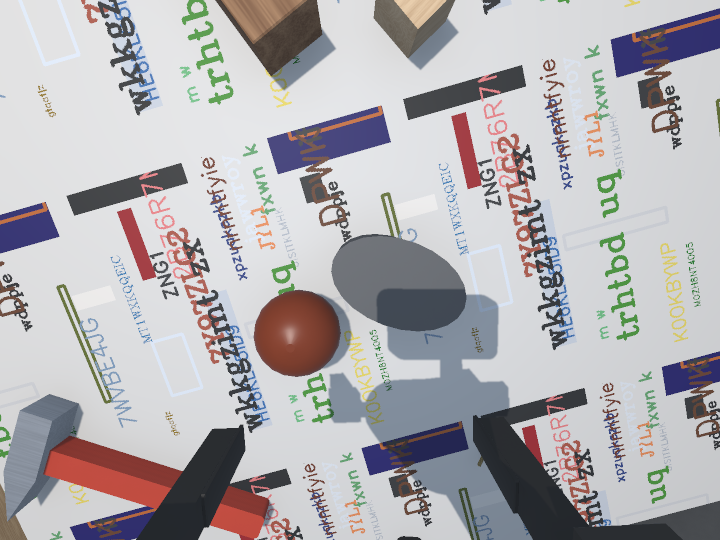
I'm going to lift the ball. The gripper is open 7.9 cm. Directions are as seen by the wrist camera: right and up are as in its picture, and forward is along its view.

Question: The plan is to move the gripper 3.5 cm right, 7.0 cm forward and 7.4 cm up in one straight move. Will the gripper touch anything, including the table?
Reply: No

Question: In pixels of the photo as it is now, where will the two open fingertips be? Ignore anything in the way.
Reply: (351, 239) and (492, 235)

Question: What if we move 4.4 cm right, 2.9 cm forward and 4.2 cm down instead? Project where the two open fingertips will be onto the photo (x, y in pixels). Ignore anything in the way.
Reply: (369, 499) and (550, 491)

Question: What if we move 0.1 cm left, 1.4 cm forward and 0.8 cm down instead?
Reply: (253, 438) and (456, 430)

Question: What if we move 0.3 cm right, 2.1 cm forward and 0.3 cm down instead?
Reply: (270, 419) and (463, 412)
